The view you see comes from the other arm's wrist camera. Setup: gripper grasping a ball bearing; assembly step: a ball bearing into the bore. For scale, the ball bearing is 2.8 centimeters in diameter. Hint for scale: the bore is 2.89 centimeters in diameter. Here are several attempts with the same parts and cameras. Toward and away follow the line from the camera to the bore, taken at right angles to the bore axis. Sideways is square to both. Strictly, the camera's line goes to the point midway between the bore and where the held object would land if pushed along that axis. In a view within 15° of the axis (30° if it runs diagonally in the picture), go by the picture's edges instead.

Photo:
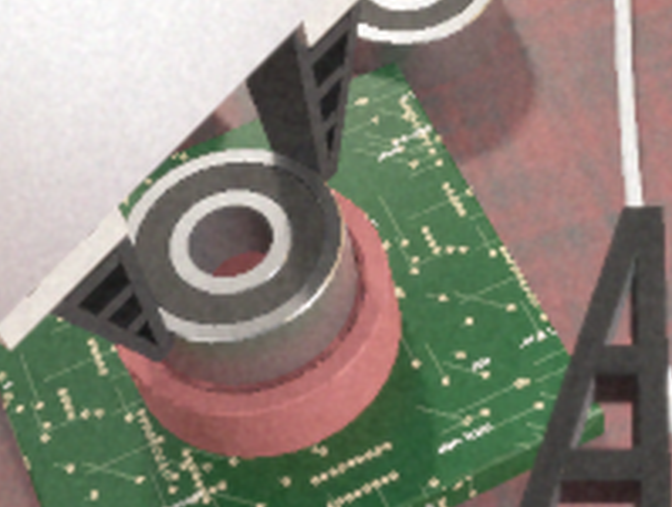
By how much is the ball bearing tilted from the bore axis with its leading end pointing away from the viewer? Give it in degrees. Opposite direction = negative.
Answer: 0
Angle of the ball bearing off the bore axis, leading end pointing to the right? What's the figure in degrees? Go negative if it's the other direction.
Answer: 0
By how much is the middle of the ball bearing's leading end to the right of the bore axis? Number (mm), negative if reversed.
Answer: 0.0
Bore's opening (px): [248, 287]
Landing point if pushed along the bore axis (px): [248, 287]
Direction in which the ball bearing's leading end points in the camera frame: [0.05, 0.56, 0.83]

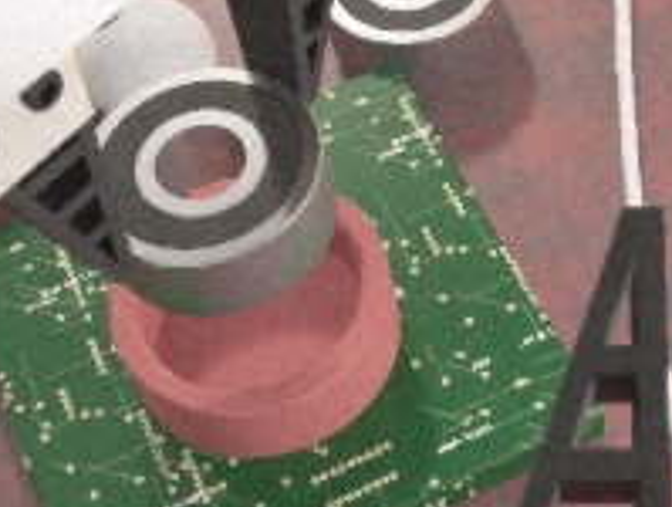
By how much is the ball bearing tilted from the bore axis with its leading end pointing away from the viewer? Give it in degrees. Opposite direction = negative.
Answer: 0
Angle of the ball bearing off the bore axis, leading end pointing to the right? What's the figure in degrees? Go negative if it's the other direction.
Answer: 0
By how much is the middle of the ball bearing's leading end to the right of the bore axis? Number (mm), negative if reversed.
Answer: 0.1
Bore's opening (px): [248, 287]
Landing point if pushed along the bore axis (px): [249, 288]
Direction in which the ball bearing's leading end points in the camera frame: [0.05, 0.56, 0.83]

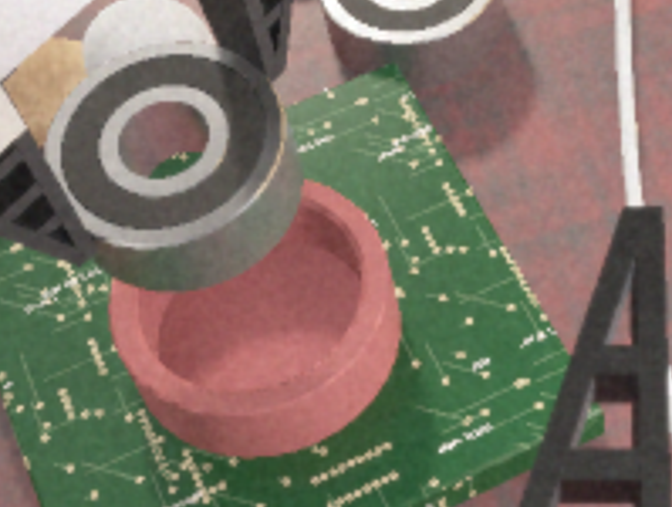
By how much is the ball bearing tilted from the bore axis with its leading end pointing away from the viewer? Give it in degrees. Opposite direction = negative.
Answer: 3
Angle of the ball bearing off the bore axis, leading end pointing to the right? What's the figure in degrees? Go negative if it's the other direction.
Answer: 2
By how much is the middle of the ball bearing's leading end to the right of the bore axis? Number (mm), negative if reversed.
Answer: -2.4
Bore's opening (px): [248, 287]
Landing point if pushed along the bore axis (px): [219, 266]
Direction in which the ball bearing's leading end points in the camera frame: [0.06, 0.50, 0.86]

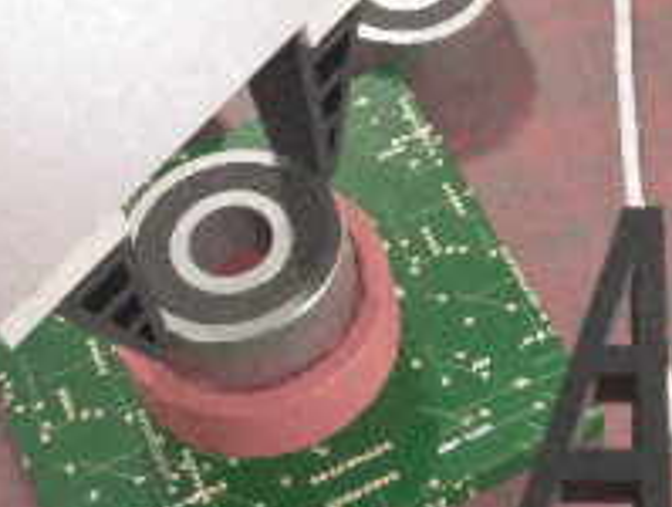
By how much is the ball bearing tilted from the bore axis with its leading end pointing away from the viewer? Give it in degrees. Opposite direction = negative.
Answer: 0
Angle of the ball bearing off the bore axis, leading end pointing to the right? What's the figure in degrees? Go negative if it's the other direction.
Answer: 0
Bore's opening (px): [248, 287]
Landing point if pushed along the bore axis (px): [248, 288]
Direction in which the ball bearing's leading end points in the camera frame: [0.04, 0.56, 0.83]

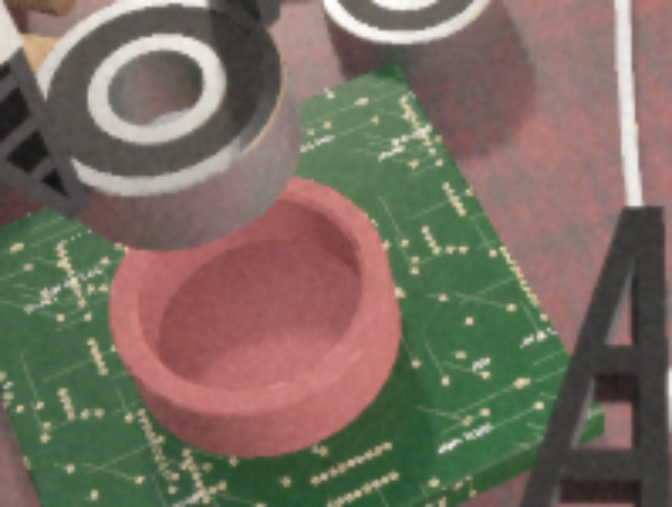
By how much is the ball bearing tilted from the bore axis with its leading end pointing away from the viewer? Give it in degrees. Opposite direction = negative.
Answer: 0
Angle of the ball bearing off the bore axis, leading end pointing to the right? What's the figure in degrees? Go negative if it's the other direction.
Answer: 0
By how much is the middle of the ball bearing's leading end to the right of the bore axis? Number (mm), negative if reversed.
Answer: -1.5
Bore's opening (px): [248, 287]
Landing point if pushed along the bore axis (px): [232, 279]
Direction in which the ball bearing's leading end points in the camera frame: [0.05, 0.56, 0.83]

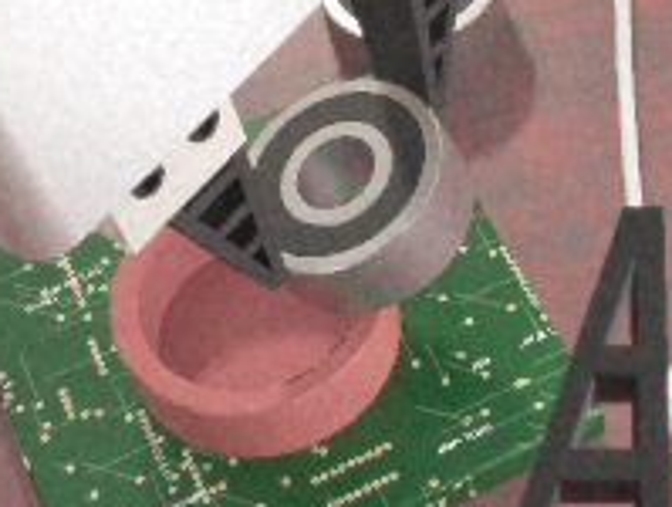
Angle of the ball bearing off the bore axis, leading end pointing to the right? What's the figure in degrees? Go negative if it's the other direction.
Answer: 16
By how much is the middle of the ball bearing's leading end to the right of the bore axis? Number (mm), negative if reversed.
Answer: 17.6
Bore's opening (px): [248, 287]
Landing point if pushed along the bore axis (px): [376, 234]
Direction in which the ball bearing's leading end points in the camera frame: [0.32, 0.50, 0.81]
